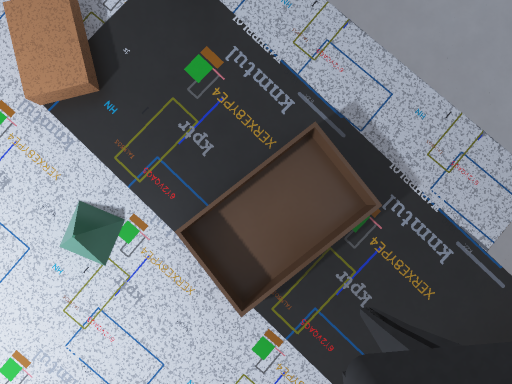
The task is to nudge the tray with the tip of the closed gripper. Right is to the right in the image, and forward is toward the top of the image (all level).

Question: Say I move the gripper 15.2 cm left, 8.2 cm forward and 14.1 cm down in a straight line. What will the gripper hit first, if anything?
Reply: The tray
